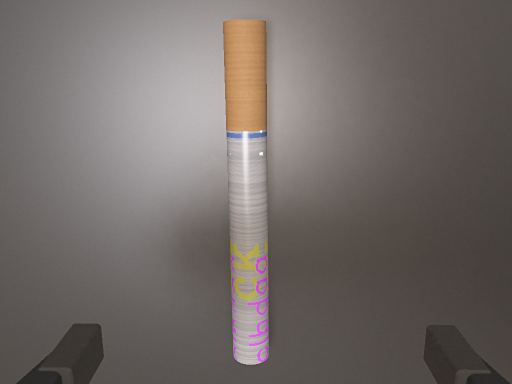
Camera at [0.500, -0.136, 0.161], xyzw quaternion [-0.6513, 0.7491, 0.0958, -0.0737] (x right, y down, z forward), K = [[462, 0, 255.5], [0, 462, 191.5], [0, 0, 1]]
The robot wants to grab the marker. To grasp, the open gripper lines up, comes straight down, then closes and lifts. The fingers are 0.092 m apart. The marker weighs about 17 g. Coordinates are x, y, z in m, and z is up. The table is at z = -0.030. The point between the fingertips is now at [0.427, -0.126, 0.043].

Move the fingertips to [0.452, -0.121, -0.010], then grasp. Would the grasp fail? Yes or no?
Yes

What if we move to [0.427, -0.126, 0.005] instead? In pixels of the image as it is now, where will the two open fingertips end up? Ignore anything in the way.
[138, 283] and [388, 284]

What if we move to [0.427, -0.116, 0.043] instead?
[69, 345] and [388, 346]

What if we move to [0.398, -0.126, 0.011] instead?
[149, 363] and [398, 364]
